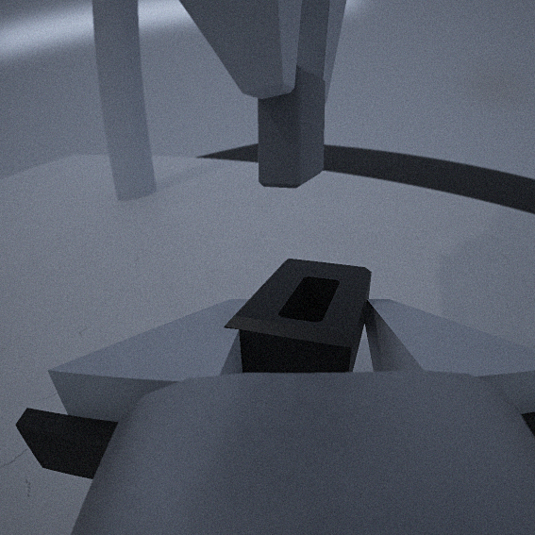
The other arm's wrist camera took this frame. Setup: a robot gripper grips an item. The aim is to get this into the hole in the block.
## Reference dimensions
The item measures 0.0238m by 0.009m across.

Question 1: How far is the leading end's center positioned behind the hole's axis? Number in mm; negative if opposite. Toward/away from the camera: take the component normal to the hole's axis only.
3.3
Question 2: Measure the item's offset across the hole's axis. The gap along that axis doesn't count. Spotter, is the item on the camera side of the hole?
No
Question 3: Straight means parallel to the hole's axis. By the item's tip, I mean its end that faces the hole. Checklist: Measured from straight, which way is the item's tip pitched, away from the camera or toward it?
The tip is pitched 3° away from the camera.
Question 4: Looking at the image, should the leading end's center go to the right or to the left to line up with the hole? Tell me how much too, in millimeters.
4.9 mm right
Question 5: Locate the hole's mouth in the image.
(312, 296)
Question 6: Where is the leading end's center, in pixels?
(294, 179)
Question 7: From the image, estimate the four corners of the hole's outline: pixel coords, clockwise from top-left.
(304, 275), (340, 280), (321, 323), (276, 316)
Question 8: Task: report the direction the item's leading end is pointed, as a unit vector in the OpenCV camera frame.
[-0.01, 0.89, 0.45]
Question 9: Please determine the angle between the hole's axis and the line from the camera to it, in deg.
65
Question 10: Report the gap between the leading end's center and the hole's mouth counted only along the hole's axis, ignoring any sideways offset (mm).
28.0
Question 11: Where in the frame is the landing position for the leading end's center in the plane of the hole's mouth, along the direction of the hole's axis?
(292, 290)
